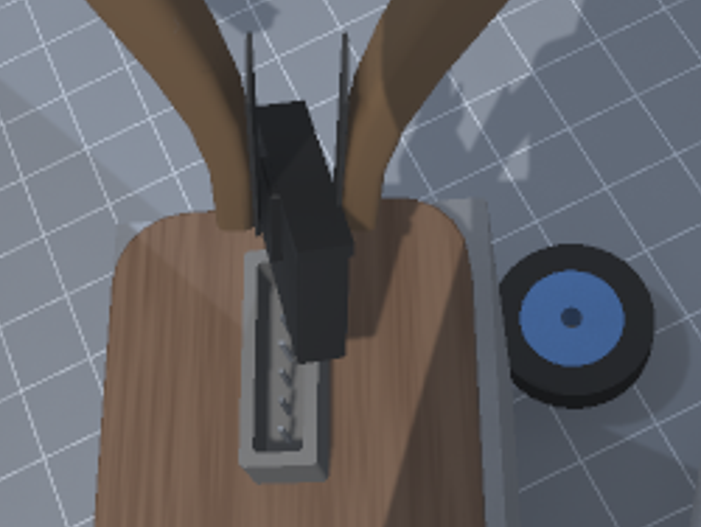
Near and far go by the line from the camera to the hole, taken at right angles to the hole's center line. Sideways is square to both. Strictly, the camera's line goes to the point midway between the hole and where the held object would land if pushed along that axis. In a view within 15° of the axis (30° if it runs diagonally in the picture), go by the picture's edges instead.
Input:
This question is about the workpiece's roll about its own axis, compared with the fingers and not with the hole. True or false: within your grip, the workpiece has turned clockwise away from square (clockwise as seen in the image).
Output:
False
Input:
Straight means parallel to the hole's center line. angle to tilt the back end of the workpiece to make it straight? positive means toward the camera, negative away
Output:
+16°
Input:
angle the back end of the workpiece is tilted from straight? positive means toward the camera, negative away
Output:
-16°
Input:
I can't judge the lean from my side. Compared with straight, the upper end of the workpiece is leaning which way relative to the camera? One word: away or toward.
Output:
away
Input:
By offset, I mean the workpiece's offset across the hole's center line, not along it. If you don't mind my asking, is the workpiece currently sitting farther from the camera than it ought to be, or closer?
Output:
farther
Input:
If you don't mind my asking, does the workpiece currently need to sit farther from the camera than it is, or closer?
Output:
closer
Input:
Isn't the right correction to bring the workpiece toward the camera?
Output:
Yes
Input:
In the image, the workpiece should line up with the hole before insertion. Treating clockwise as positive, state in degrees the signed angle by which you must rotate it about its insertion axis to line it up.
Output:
+14°
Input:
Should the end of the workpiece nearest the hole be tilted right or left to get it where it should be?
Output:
right
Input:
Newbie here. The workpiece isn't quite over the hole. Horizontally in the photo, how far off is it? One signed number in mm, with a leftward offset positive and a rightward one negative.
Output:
-7.0 mm
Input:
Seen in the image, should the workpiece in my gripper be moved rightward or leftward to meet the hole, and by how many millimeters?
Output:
Leftward, 7.0 mm
